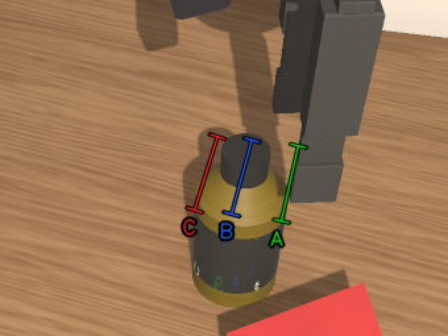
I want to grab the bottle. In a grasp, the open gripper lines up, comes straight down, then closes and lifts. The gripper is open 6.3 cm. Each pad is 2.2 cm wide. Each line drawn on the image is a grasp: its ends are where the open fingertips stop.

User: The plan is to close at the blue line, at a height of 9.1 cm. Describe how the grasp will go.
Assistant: It's held firmly, and lifts cleanly.
